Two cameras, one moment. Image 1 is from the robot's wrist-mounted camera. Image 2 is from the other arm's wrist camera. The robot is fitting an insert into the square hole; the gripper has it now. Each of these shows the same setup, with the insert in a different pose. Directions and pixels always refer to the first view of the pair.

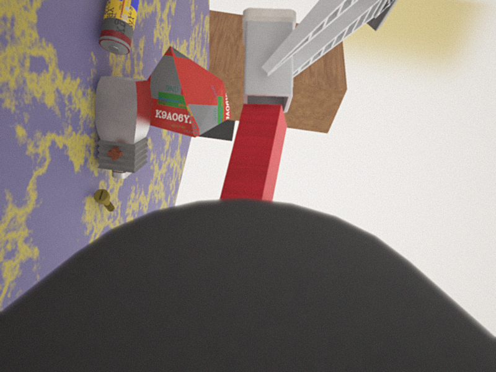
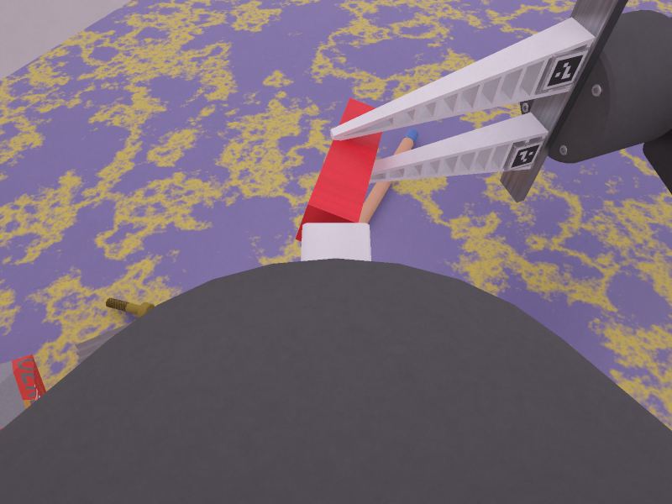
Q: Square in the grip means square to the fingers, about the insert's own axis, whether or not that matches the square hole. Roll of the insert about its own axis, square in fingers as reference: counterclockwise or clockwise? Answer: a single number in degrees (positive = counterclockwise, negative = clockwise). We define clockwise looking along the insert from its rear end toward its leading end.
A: 15
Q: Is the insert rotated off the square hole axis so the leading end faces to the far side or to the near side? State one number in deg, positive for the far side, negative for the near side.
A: 13

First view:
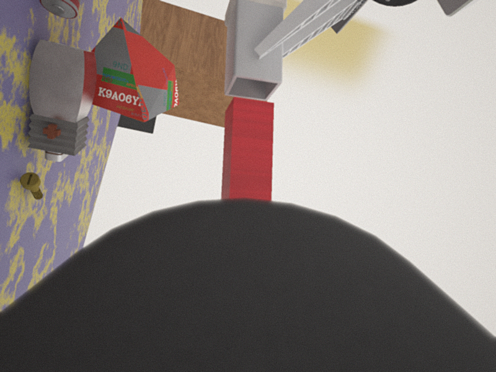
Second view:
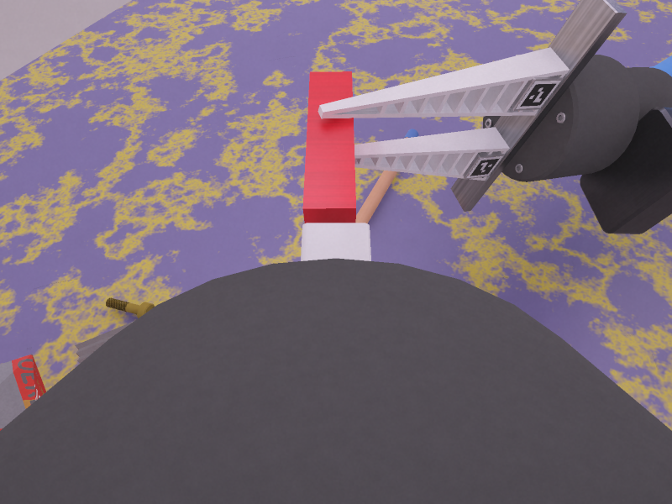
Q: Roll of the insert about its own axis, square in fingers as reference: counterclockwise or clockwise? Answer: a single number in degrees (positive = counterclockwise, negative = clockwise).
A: -15
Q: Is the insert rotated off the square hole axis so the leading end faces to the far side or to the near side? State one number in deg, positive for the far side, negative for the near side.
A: 0

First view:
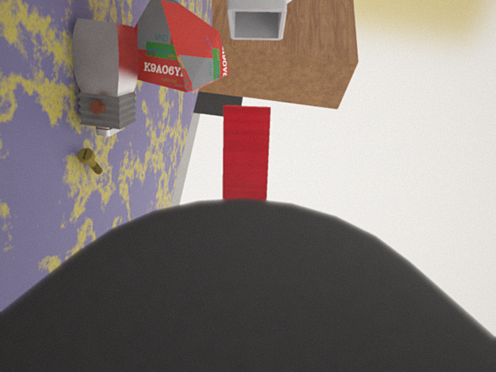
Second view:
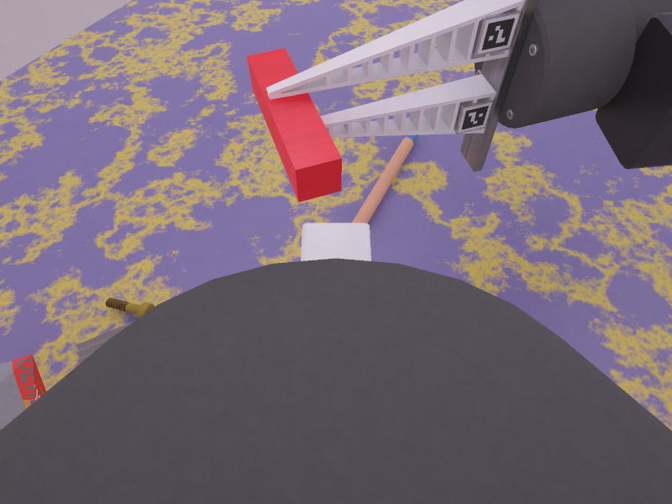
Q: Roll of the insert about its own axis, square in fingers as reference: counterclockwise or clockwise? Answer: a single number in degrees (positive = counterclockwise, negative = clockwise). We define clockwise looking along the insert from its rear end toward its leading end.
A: 2
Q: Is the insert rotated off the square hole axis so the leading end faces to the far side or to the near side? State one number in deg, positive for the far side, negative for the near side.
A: -20

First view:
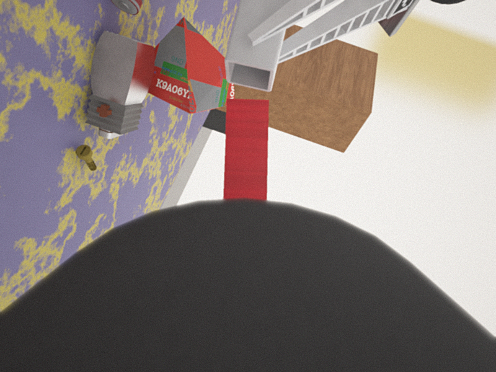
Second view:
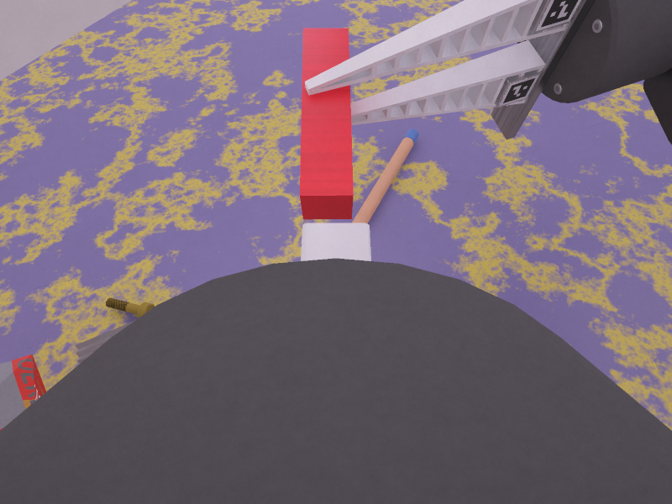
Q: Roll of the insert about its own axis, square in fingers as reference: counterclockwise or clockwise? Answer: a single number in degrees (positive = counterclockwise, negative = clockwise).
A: 0
